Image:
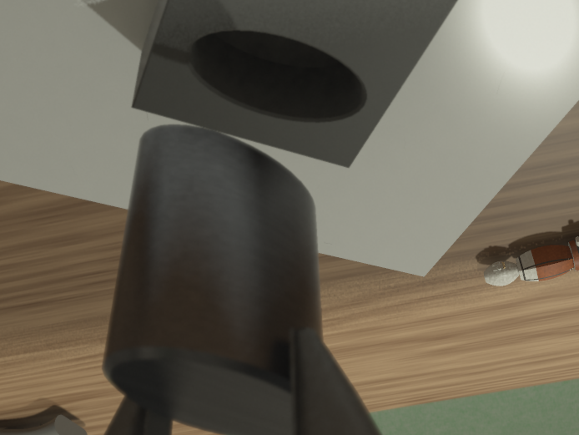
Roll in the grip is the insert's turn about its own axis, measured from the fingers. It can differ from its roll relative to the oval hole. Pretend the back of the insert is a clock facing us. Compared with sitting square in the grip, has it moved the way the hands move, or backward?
It has moved backward, 25°.

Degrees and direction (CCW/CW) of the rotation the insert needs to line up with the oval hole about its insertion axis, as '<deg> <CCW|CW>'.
20 CCW

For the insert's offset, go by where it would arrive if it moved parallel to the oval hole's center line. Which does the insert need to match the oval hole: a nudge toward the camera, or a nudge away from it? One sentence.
It needs a nudge toward the camera.

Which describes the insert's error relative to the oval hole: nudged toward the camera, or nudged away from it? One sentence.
It's nudged away from the camera.

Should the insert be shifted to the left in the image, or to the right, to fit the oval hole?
It should be shifted to the right.

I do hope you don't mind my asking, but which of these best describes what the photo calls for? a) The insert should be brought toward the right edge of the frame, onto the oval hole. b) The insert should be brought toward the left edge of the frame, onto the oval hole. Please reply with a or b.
a
